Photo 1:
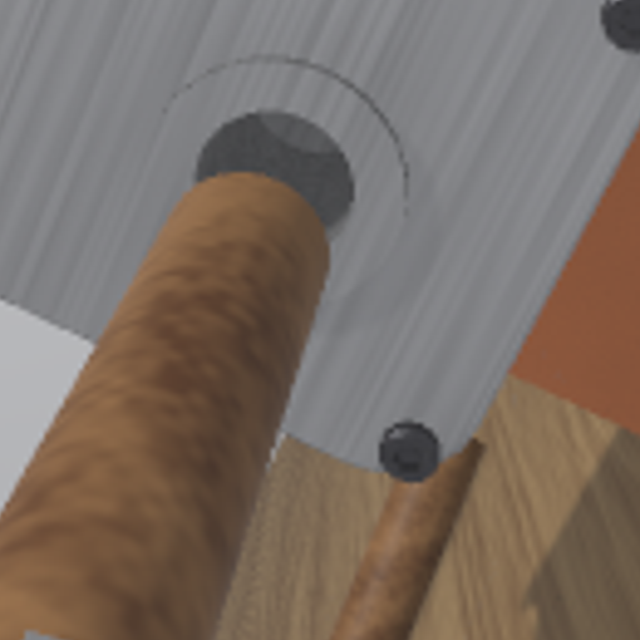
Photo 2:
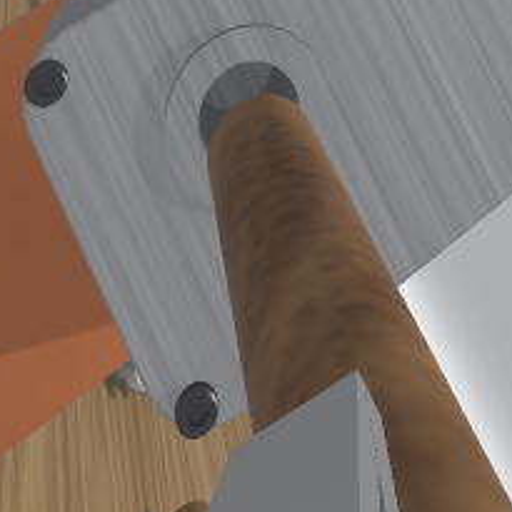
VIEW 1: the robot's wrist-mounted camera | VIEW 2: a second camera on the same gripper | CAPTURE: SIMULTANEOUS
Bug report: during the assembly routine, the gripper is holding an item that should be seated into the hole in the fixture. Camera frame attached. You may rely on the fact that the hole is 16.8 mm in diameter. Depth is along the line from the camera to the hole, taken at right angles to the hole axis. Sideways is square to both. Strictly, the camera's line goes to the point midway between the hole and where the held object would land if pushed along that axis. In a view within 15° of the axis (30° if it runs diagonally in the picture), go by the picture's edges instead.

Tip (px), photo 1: (246, 251)
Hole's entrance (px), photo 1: (273, 187)
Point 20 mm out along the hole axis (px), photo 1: (237, 270)
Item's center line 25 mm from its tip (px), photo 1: (188, 384)
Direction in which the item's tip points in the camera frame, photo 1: [0.19, -0.25, 0.95]
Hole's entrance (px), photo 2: (249, 116)
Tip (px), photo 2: (262, 154)
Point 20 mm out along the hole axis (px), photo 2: (266, 164)
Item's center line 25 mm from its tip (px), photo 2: (289, 235)
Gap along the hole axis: 15.9 mm
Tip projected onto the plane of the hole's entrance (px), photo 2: (249, 117)
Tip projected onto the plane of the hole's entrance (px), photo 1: (274, 186)
